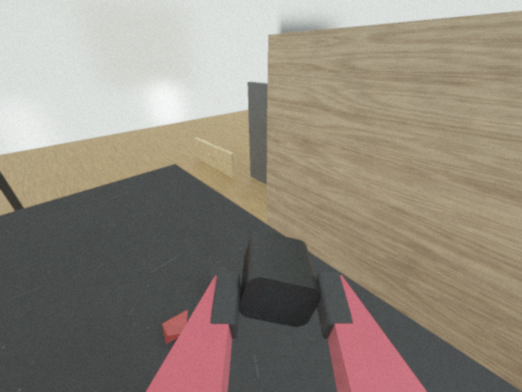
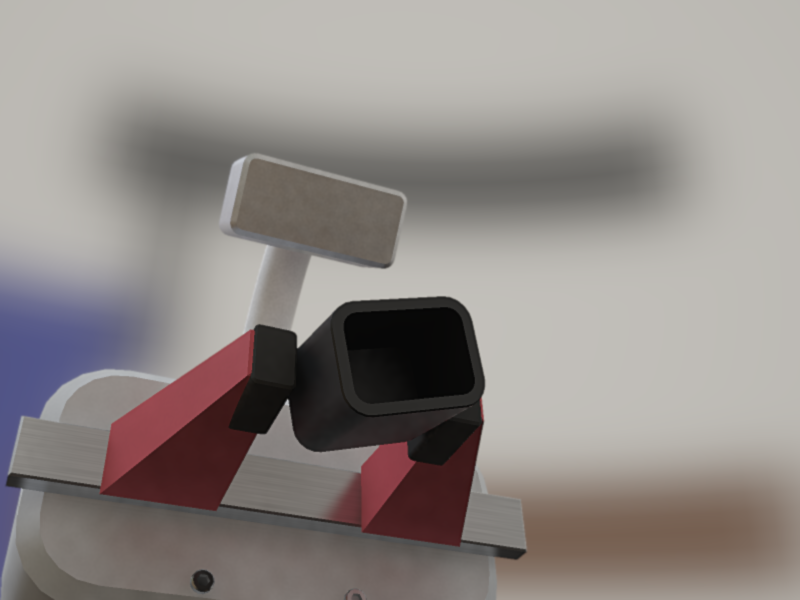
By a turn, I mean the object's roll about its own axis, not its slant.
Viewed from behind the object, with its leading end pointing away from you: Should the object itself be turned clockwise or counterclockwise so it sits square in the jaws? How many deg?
counterclockwise, 16.0°
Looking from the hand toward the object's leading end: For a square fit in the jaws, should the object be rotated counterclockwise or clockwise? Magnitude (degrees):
counterclockwise, 16.0°
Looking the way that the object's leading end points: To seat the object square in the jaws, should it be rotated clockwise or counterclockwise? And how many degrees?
counterclockwise, 16.0°
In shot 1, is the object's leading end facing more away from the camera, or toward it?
away
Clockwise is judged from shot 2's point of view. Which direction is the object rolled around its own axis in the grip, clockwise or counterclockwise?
counterclockwise
